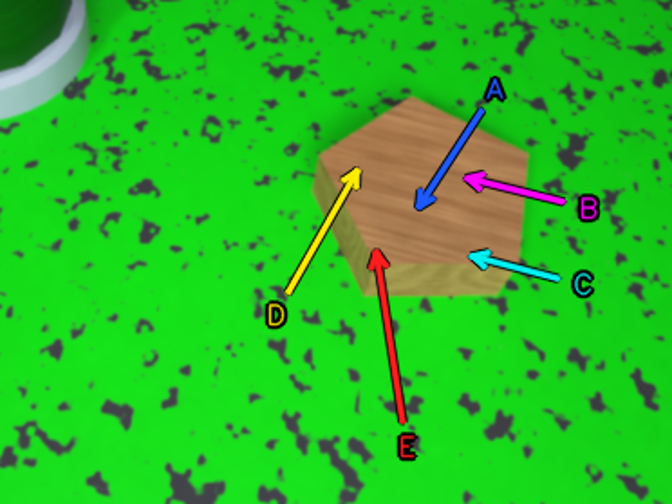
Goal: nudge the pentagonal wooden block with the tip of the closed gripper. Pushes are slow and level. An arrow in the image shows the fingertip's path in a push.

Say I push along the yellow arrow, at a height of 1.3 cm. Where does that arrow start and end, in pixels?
From [288, 292] to [357, 171]

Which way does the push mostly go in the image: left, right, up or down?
up

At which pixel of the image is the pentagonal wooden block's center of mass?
[422, 200]

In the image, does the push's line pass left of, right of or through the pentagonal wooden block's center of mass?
Left of it

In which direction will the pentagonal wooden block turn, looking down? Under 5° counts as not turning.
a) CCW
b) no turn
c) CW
c
